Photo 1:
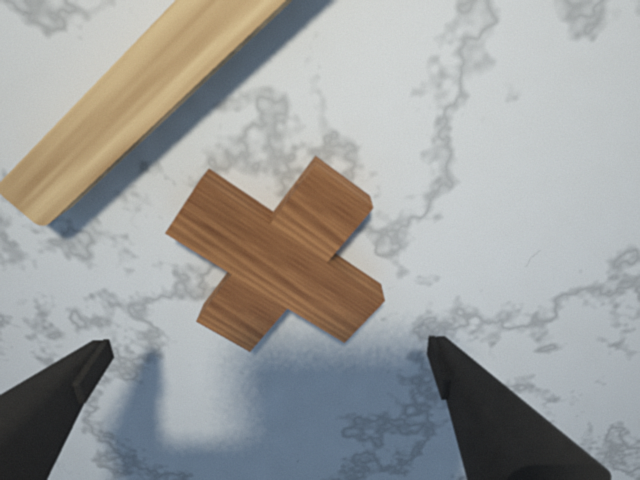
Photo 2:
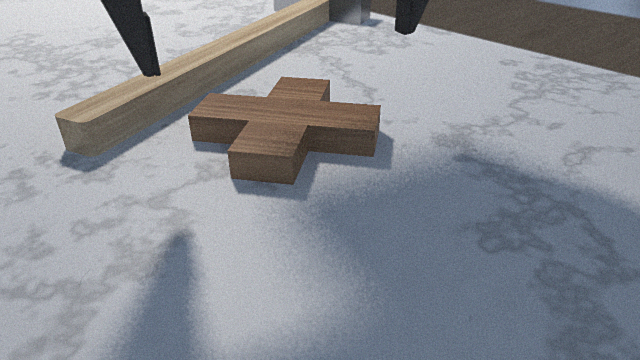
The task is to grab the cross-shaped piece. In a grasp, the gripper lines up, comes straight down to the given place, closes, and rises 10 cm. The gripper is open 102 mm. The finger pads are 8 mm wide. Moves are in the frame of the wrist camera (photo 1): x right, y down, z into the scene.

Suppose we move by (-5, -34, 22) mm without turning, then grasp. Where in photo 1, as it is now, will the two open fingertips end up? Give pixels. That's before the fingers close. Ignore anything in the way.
(126, 241) and (398, 237)

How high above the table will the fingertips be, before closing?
8 mm

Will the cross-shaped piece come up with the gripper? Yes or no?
Yes
